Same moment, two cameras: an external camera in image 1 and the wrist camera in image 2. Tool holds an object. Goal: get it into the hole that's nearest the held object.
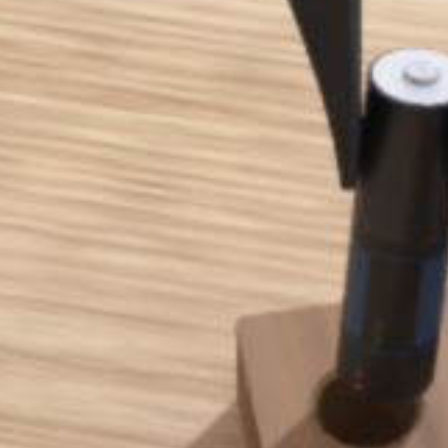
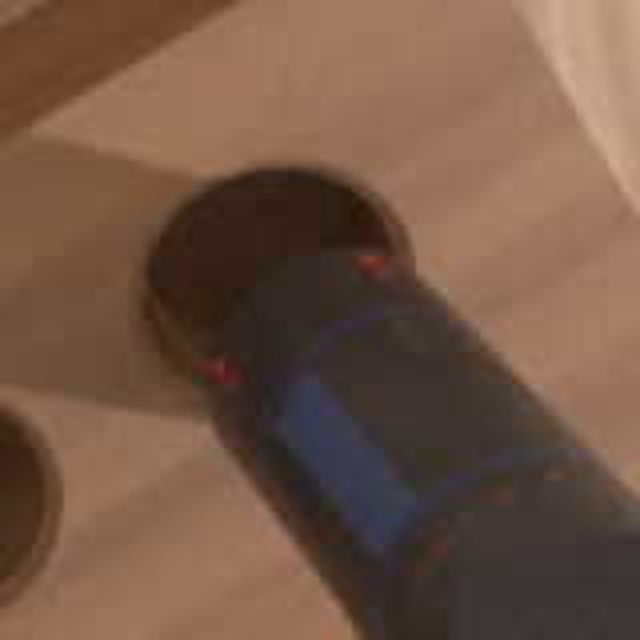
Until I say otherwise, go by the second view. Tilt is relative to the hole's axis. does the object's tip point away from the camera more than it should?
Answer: no
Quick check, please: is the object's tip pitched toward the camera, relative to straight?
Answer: Yes
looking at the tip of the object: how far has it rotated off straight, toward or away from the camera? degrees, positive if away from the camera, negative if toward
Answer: -4°
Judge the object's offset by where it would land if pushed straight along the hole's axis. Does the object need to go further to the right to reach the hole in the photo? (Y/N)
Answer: N
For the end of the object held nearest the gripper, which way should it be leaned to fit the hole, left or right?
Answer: left
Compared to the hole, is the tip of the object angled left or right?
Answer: Left.
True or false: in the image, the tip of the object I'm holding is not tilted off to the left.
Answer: False
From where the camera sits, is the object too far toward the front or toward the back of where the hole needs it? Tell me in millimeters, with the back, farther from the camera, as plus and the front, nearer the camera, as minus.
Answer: +3 mm
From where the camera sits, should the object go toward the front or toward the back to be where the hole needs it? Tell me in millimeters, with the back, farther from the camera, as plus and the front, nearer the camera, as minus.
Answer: -3 mm
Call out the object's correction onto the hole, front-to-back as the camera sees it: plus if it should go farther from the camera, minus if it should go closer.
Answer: -3 mm
